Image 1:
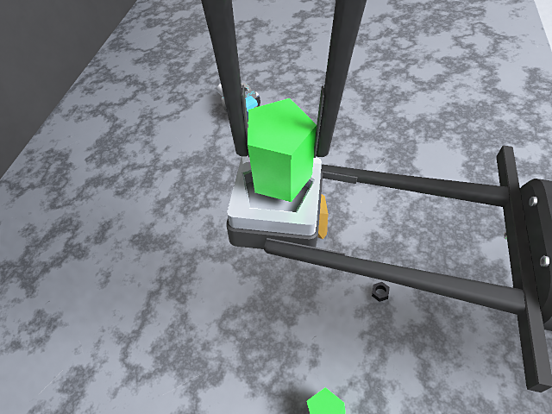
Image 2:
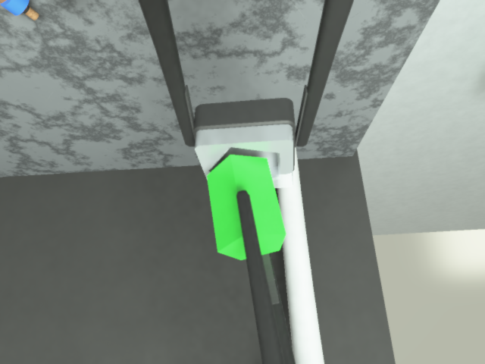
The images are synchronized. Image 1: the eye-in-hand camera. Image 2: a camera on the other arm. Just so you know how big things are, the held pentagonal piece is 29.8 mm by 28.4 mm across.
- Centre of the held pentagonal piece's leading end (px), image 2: (239, 172)
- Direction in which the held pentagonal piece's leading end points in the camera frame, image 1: [0.02, 0.46, 0.89]
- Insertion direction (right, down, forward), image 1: [0.00, 0.61, 0.79]
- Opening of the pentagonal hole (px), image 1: (276, 185)
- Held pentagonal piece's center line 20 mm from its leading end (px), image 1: (279, 152)
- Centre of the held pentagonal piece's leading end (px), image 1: (280, 176)
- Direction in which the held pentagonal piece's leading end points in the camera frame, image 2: [-0.18, -0.85, 0.50]
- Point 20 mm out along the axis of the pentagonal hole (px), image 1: (276, 156)
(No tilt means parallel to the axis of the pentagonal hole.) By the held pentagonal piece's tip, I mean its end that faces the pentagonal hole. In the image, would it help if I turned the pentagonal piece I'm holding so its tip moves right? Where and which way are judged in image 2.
Yes
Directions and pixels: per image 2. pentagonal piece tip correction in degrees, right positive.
10.2
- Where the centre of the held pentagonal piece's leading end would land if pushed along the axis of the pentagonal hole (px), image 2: (239, 167)
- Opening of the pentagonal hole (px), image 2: (247, 168)
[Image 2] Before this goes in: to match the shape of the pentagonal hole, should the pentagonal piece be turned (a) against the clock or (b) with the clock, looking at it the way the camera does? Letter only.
a
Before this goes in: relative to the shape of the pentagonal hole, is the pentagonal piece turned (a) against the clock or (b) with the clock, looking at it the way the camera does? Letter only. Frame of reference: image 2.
b
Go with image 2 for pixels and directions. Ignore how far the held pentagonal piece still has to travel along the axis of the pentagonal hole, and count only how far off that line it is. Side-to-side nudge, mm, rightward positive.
4 mm
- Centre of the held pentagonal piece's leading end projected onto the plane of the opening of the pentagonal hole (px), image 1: (280, 179)
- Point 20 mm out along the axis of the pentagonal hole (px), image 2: (247, 205)
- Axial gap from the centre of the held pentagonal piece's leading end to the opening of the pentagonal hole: 3 mm
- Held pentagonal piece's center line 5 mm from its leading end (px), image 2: (240, 180)
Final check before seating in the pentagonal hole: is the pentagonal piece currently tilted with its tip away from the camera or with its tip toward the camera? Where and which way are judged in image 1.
It is tilted with its tip 10.1° away from the camera.
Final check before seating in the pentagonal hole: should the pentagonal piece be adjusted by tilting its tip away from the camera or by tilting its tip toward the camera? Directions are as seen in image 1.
It should be adjusted by tilting its tip 10.1° toward the camera.
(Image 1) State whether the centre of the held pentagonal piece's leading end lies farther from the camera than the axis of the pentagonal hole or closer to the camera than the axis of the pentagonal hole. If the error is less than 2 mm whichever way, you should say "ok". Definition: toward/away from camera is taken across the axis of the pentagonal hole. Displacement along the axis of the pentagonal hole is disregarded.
Farther
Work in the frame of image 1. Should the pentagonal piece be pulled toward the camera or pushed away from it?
pulled
